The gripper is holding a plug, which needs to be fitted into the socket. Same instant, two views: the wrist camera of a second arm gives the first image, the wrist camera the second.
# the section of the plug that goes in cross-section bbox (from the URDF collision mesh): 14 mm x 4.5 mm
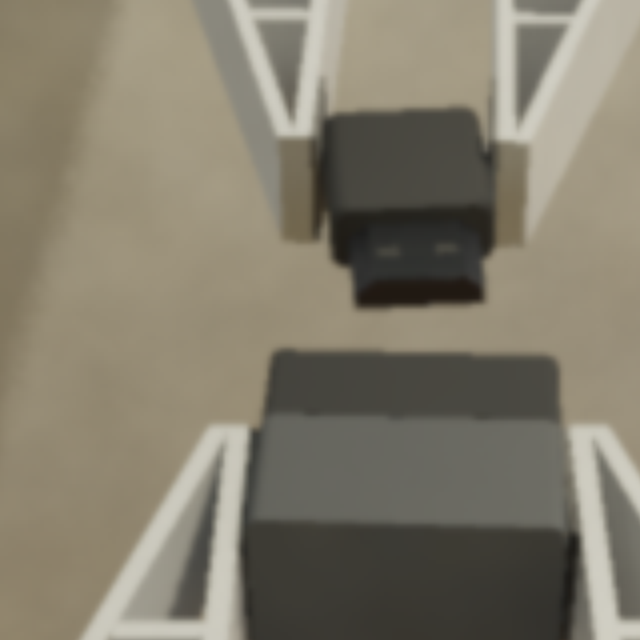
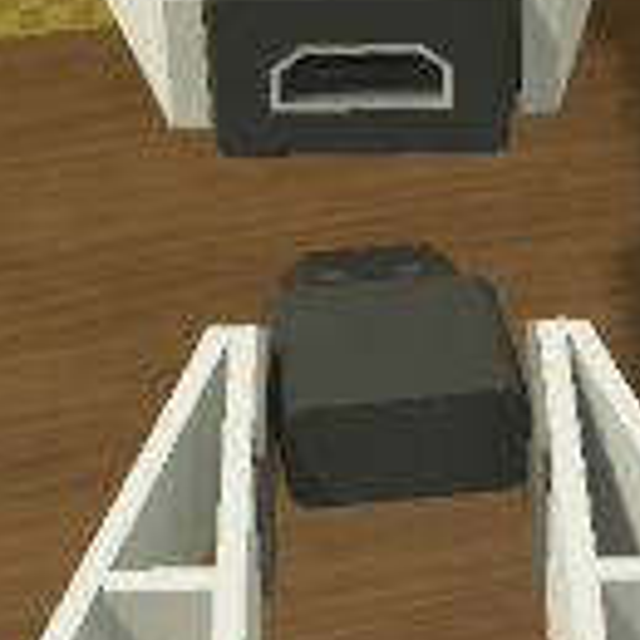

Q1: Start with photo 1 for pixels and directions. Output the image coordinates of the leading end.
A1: (420, 293)
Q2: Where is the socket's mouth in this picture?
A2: (413, 421)
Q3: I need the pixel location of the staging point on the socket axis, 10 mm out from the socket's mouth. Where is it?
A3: (416, 358)
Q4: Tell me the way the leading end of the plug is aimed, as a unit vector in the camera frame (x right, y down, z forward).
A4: [0.08, 0.73, -0.68]
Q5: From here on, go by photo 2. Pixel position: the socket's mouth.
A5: (361, 77)
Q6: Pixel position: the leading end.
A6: (365, 270)
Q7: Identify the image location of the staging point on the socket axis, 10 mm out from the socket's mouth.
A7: (362, 141)
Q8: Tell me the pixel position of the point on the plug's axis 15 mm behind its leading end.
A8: (389, 368)
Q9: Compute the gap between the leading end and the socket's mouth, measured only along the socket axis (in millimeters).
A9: 24.8
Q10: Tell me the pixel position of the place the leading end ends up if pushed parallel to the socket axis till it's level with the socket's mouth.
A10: (361, 101)
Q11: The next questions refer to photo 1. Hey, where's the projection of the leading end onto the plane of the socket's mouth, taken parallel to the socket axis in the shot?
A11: (413, 442)
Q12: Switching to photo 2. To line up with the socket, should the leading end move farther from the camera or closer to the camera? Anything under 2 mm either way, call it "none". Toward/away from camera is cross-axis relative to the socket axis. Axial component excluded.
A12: closer
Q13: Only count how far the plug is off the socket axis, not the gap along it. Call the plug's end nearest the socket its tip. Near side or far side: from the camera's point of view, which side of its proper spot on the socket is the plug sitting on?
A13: Far side
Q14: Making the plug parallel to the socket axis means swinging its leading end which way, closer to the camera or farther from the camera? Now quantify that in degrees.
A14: 7.2° closer
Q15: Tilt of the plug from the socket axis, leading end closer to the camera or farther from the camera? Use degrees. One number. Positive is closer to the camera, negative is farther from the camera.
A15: -7.2
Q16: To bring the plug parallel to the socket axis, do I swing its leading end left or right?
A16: right
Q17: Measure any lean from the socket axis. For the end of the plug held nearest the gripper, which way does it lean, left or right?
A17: right
